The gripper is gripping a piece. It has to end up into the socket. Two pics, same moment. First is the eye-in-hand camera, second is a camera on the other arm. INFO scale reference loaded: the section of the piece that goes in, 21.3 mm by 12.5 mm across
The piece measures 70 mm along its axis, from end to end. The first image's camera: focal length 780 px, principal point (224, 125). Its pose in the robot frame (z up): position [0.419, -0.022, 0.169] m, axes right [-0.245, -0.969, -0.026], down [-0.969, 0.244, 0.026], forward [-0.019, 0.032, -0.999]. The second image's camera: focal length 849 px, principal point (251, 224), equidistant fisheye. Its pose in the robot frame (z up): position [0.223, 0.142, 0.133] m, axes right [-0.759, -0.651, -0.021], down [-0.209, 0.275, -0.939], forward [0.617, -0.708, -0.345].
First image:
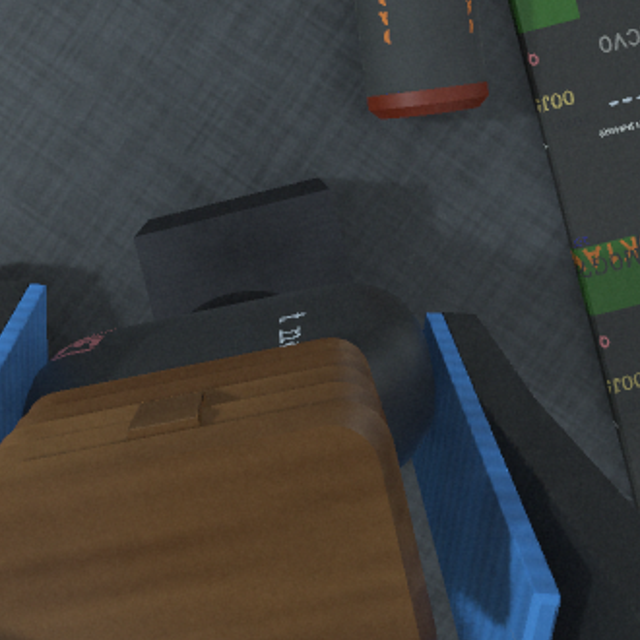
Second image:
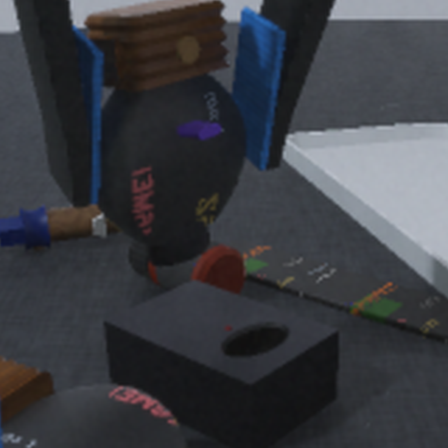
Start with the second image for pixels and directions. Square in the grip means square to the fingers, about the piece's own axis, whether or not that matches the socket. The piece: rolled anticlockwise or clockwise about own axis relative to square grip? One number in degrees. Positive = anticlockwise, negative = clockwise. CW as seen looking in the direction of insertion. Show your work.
Across its leading end, its midline runs from (153, 265) to (204, 241)
Square in the fingers, that would run from (148, 262) to (210, 244)
So it's rolled about 17° anticlockwise
So: 17

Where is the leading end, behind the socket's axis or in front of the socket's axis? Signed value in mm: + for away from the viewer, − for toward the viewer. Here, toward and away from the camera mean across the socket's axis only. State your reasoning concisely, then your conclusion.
The second image: leading end at (179, 253), socket at (255, 339)
The first image: leading end at (241, 328), socket at (286, 428)
Let g be the gap along the axis, d the offset away from the second image's camera, and s the offset to the right in the second image
s ≈ -20.2 mm
In the second image it looks 24.6 mm out along the axis: 0.88 g + 0.47 d + 0.02 s = 24.6
In the first image it looks -15.7 mm out along the axis: 0.39 g - 0.71 d + 0.58 s = -15.7
Solving: g = 19.7 mm, d = 16.4 mm
So: 16.4

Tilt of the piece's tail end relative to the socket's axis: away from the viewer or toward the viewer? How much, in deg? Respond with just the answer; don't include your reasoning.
toward, 1°

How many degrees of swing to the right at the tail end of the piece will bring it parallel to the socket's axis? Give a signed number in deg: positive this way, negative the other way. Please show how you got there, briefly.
Leading end at (179, 253)
50 mm back along its center line: (161, 79)
If it were straight, that would be at (171, 78)
The difference has a component of 9.0 px to the left
At about 3.77 px/mm, that's 9.0 / 3.77 = 2.4 mm
Its tail end leans asin(2.4 / 50) = 3° that way, so its leading end points to the right
So: 3

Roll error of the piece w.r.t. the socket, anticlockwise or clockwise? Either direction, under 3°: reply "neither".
neither
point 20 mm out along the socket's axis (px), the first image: (293, 478)
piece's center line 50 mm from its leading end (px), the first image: (212, 469)
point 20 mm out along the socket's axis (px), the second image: (254, 272)
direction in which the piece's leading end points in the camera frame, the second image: [0.07, 0.93, 0.37]
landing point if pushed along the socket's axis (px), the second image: (183, 316)
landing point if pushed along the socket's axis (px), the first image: (241, 298)
